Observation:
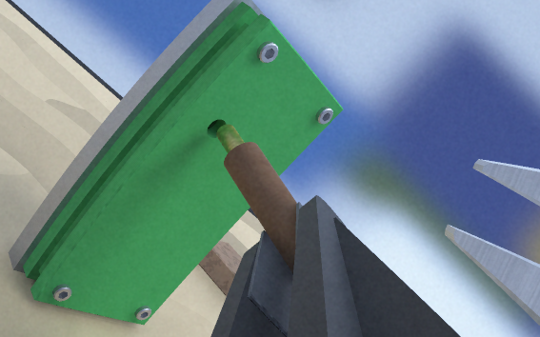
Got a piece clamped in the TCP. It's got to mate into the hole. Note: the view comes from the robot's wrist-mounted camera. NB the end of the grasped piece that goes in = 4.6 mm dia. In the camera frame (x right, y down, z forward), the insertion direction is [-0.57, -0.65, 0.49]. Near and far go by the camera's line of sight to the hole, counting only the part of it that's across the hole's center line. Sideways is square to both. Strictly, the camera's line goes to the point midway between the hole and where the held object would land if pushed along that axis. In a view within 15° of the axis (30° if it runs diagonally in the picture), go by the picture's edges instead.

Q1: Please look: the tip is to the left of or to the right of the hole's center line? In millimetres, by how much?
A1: right, 1.1 mm

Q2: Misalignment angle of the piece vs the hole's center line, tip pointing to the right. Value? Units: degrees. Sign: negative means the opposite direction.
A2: 7.6

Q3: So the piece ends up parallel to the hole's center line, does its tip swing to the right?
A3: no

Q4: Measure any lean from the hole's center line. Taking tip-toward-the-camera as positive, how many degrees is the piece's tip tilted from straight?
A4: 8.5 degrees

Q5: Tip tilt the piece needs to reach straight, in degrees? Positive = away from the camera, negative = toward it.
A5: +8.5°
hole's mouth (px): [216, 128]
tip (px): [224, 130]
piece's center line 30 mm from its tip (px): [288, 228]
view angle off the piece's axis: 53.1°
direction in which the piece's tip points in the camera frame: [-0.52, -0.78, 0.35]
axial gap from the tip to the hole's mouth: 2.7 mm
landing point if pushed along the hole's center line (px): [219, 124]
